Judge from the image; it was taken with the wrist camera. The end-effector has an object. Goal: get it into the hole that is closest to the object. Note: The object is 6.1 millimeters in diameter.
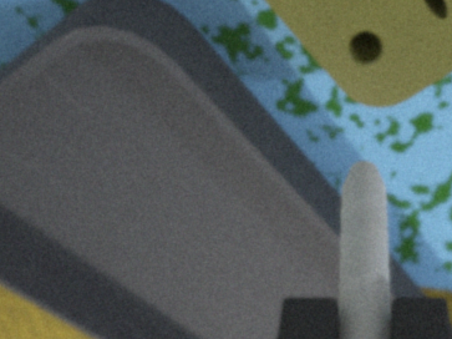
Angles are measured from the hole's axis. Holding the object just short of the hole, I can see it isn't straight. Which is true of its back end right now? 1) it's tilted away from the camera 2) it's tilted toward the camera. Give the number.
1
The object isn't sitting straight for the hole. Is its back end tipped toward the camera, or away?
Away
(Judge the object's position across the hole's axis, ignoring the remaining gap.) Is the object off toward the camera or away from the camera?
toward the camera
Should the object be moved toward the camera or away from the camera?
away from the camera
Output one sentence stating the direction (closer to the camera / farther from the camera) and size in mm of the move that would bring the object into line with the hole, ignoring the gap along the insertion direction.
Move it 1.2 mm farther from the camera.
